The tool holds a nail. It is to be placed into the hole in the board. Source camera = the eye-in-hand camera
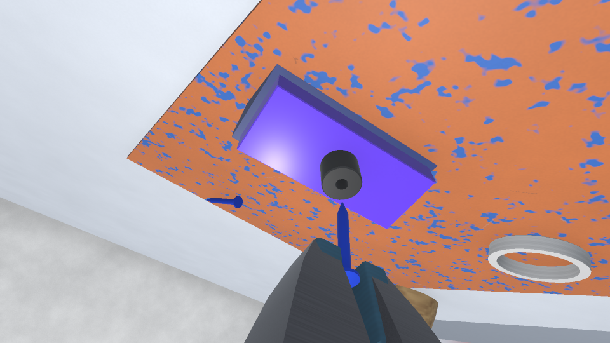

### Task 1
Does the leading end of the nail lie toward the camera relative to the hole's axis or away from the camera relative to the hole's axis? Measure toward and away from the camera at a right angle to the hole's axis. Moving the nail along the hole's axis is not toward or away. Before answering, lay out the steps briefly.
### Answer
Tip at (342, 202), hole at (341, 184)
Gap along the axis ≈ 4.3 mm
Pushed straight in, it lands at (341, 194)
Its miss has a component of 10.0 px away from the camera
Scale that way ≈ 2.46 px/mm
Offset = 10.0 / 2.46 = 4.1 mm
Answer: away
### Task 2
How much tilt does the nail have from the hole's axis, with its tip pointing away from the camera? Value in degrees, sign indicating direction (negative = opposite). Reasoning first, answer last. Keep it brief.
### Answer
Tip at (342, 202)
20 mm back along its center line: (344, 252)
If it were straight, that would be at (348, 247)
The difference has a component of 4.4 px away from the camera
At about 2.58 px/mm, that's 4.4 / 2.58 = 1.7 mm
Its tail end leans asin(1.7 / 20) = 5° that way, so its tip points toward the camera
Answer: -5
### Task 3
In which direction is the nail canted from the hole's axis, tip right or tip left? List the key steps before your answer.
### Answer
Tip at (342, 202)
20 mm back along its center line: (344, 252)
If it were straight, that would be at (348, 247)
The difference has a component of 4.9 px left
At about 3.61 px/mm, that's 4.9 / 3.61 = 1.4 mm
Its tail end leans asin(1.4 / 20) = 4° that way, so its tip points right
Answer: right
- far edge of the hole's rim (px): (342, 189)
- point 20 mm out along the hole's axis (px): (347, 225)
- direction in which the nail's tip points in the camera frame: [0.05, -0.63, 0.78]
